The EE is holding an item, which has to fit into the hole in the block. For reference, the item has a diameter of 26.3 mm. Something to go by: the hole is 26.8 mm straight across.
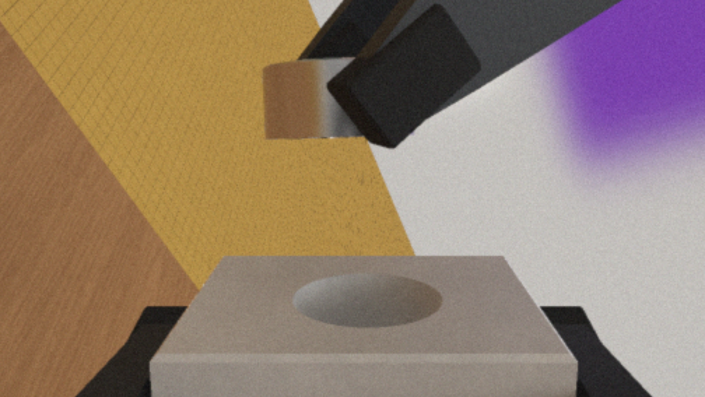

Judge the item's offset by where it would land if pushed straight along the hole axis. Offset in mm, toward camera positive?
-4.4 mm
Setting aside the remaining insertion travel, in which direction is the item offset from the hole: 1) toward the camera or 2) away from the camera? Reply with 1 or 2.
2
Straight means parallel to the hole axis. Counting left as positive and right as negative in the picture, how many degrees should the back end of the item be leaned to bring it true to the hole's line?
-2°
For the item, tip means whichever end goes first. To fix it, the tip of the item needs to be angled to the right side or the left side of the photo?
It needs to be angled to the left side.
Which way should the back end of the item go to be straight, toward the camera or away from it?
Toward the camera, by 7°.
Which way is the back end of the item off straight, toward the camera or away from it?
Away from the camera, by 7°.
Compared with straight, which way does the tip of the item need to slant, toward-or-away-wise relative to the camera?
Away from the camera
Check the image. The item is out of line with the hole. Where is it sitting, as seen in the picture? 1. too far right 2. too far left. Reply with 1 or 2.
2
